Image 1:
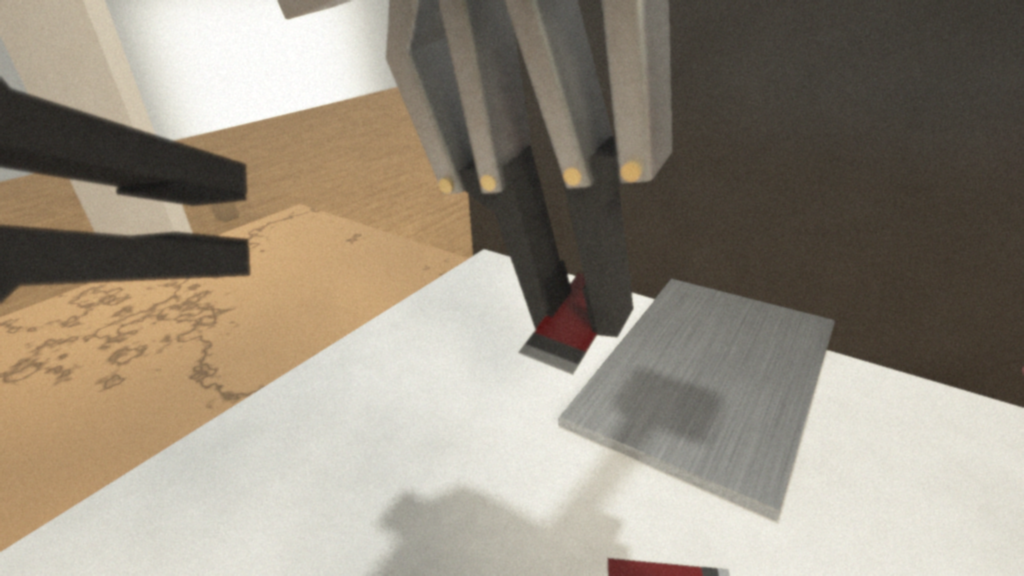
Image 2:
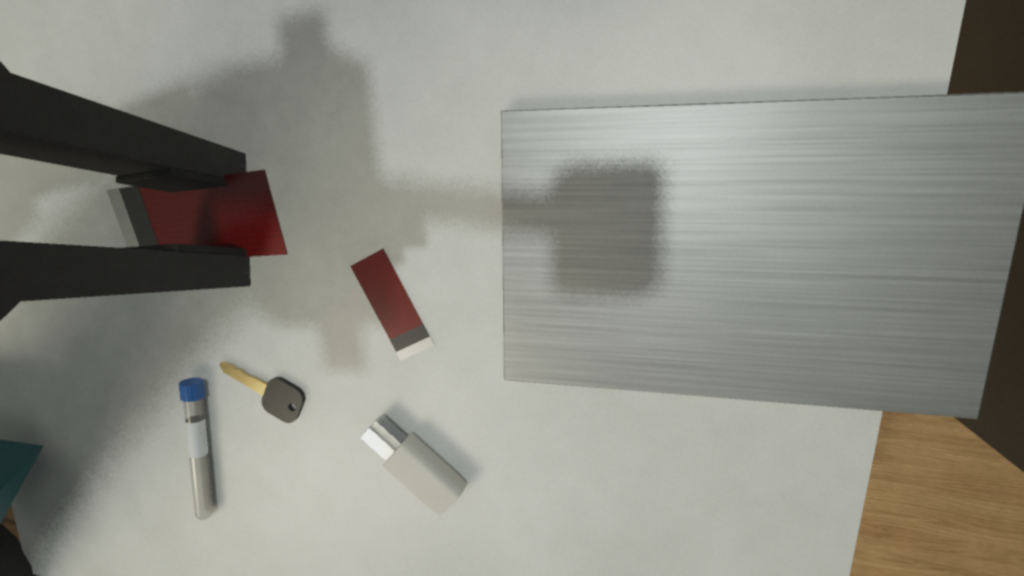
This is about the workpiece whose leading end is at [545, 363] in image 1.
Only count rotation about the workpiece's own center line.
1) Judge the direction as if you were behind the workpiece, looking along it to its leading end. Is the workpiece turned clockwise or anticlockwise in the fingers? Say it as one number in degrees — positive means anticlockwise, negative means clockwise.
18
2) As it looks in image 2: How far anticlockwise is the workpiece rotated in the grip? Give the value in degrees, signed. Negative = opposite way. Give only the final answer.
18
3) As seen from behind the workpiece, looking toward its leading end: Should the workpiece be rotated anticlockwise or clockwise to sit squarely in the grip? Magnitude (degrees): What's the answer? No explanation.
18° clockwise
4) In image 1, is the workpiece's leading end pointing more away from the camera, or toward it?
Toward
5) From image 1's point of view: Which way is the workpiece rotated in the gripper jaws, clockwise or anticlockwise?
Clockwise
